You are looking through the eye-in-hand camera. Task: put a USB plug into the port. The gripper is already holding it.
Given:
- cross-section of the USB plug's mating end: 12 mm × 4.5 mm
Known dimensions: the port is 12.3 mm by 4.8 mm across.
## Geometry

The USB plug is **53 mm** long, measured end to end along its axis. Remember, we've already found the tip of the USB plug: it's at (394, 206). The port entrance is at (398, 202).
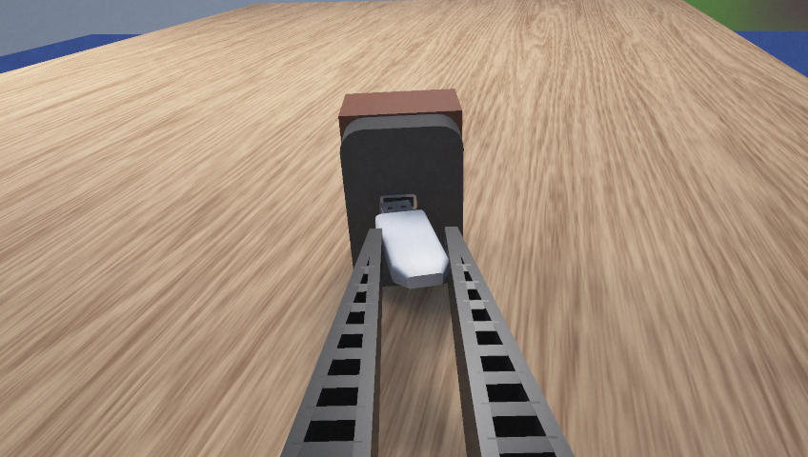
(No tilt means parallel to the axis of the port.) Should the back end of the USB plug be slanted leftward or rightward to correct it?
It should be slanted leftward.
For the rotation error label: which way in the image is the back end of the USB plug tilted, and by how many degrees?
Right, 10.8°
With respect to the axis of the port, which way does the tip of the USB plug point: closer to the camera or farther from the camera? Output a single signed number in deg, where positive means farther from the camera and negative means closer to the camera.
1.2
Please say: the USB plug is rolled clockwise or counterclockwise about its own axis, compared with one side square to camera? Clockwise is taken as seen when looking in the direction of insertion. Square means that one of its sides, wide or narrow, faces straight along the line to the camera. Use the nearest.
clockwise
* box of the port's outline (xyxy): [383, 196, 414, 208]
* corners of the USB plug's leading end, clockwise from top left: (379, 202), (409, 199), (409, 209), (379, 212)
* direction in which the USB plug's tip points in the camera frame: [-0.20, -0.47, 0.86]
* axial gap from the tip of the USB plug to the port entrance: 3 mm
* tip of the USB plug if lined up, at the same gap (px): (398, 205)
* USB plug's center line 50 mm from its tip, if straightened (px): (393, 279)
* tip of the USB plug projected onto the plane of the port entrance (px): (394, 202)
